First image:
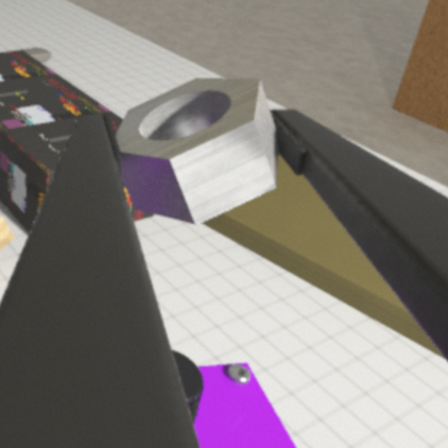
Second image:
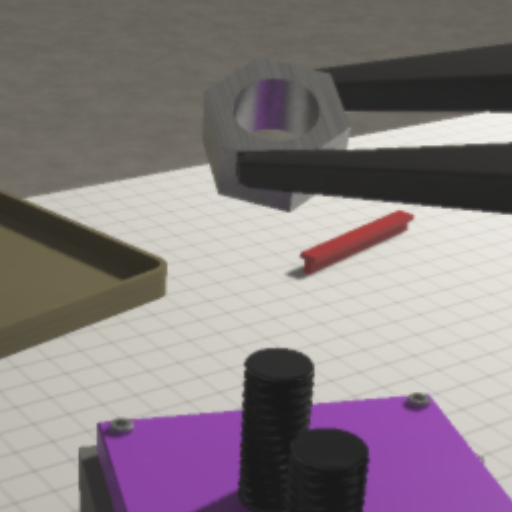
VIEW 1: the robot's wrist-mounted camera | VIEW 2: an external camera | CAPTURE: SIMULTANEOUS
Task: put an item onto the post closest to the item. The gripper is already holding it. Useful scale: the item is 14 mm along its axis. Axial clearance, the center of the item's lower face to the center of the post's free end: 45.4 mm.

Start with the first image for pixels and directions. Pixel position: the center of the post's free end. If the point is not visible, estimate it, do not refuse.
[167, 372]
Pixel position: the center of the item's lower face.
[207, 176]
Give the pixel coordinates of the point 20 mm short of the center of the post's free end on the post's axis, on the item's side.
[183, 298]
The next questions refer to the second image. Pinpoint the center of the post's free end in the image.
[279, 362]
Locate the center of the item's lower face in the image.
[271, 159]
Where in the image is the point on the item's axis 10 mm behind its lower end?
[275, 122]
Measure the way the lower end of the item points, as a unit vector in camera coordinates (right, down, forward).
[-0.02, 0.52, 0.85]
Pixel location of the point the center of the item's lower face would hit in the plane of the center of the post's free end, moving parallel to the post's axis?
[260, 360]
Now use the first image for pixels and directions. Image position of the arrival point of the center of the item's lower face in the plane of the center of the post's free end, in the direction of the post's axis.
[168, 357]
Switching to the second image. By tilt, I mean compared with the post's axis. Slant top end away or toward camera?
away
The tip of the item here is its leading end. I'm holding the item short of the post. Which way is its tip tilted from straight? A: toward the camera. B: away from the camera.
B
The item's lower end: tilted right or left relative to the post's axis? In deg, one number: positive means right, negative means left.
-1.5
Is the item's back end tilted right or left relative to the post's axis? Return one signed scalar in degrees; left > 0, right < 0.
-1.5
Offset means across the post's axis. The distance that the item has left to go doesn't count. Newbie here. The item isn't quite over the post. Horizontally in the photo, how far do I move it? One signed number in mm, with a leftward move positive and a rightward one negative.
-4.4 mm
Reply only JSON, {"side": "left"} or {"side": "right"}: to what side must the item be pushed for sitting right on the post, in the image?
{"side": "right"}
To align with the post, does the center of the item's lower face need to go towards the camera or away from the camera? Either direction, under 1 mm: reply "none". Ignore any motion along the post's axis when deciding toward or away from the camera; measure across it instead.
none
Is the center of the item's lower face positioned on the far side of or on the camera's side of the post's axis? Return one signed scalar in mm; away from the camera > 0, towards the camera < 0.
0.5
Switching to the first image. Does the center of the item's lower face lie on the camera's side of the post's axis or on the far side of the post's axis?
far side
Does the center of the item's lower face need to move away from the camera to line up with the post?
no
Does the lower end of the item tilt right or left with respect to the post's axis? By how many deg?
26.9 deg right
